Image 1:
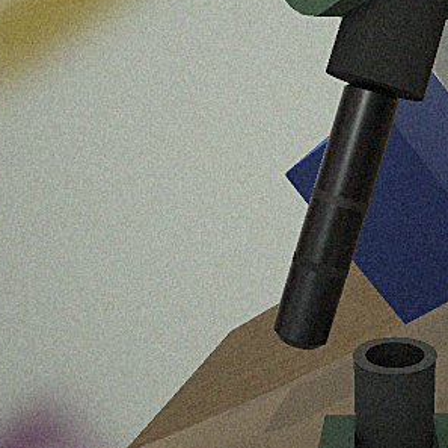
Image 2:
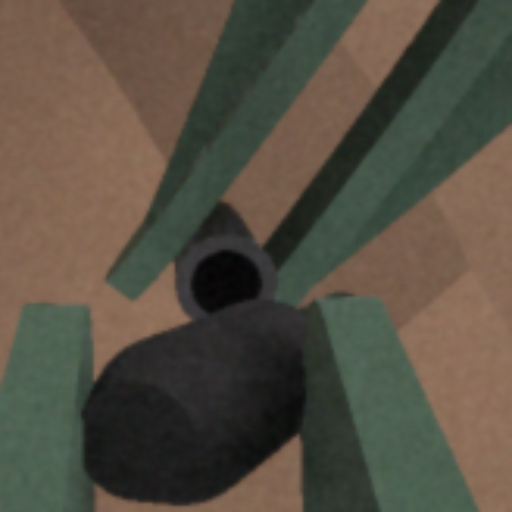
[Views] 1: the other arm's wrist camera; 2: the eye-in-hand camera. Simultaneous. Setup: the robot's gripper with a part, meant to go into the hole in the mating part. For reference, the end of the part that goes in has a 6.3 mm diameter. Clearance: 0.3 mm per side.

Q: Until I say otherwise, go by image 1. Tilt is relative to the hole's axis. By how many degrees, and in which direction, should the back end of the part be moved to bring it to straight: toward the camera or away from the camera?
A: 9°, toward the camera
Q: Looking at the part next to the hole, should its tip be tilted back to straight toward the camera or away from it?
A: Its tip should be tilted back away from the camera.
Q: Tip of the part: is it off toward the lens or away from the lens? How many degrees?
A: Toward the lens, 9°
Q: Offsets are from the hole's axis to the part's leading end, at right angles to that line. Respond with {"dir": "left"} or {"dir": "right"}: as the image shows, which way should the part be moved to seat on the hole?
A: {"dir": "right"}
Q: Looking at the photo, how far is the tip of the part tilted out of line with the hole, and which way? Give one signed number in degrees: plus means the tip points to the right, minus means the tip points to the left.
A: -18°
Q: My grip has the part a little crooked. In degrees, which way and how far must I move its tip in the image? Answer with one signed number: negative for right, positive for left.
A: -18°
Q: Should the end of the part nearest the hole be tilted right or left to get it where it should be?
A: right
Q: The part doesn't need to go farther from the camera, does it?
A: Yes, it does.
